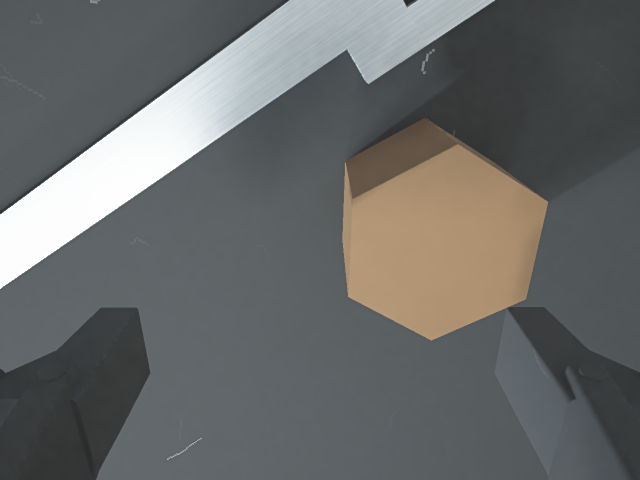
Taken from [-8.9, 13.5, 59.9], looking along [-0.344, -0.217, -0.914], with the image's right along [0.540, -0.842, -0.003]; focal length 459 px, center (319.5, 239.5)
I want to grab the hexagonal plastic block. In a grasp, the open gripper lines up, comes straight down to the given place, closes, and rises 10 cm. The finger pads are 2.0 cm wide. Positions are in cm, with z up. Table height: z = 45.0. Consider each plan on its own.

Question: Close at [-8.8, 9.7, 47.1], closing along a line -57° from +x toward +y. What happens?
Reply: It slips out as the fingers close.

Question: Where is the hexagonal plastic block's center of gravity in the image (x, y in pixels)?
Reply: [427, 224]

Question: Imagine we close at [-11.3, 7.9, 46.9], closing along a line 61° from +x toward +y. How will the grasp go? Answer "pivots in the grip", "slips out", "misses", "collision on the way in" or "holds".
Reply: holds

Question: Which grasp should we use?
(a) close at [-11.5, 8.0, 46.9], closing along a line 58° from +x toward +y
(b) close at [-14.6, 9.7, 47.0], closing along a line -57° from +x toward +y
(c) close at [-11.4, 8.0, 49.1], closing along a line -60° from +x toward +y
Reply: (a)

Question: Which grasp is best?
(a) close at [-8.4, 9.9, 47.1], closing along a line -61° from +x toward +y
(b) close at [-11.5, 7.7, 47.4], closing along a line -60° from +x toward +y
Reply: (b)

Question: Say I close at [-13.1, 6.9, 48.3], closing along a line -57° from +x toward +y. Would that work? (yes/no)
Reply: yes
